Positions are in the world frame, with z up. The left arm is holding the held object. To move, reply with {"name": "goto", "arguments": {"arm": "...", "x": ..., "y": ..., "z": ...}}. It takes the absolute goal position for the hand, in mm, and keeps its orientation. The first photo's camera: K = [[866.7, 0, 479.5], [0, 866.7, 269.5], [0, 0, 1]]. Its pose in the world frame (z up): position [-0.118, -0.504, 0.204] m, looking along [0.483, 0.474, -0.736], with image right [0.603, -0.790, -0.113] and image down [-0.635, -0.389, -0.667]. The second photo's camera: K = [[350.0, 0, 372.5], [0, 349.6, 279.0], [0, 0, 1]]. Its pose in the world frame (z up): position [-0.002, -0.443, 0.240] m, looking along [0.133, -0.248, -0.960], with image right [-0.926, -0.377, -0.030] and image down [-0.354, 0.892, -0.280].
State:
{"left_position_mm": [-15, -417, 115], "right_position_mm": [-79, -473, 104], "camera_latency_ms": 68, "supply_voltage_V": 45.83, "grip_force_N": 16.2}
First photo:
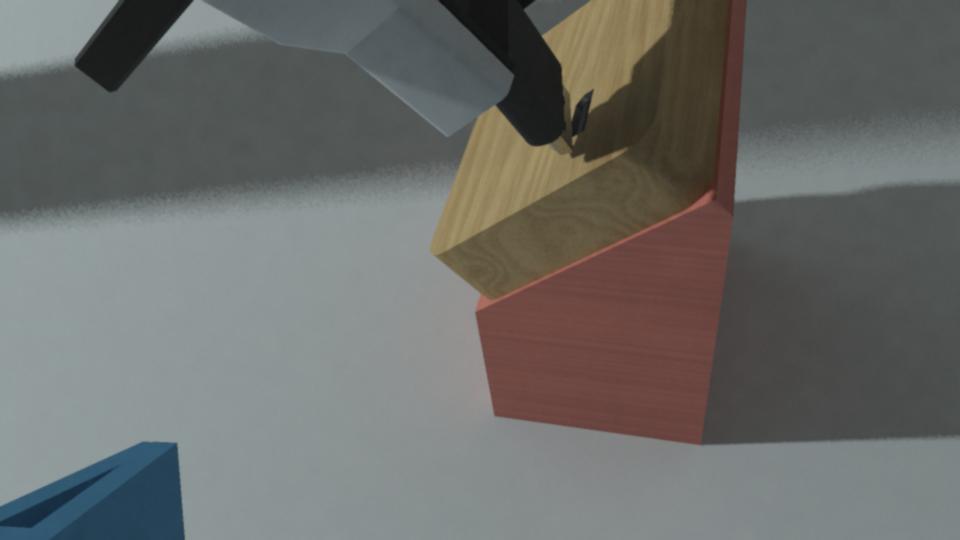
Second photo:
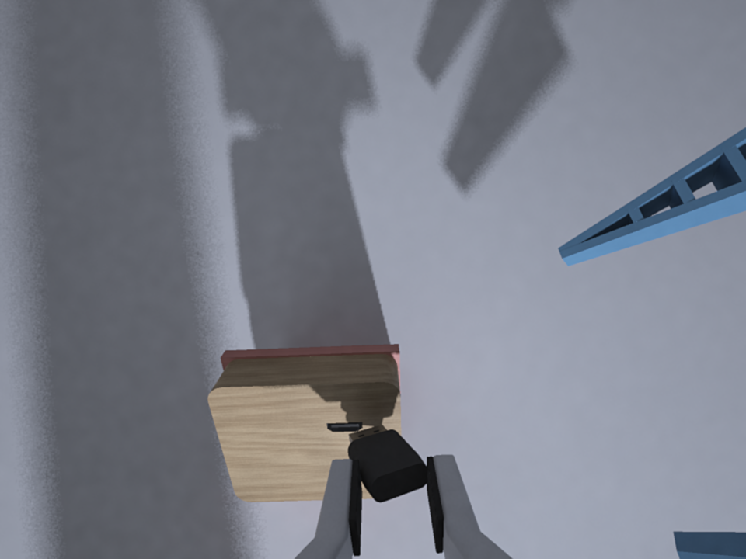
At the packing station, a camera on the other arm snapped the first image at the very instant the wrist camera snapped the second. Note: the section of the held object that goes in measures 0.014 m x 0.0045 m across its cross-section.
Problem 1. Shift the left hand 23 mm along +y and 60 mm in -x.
{"name": "goto", "arguments": {"arm": "left", "x": -75, "y": -394, "z": 115}}
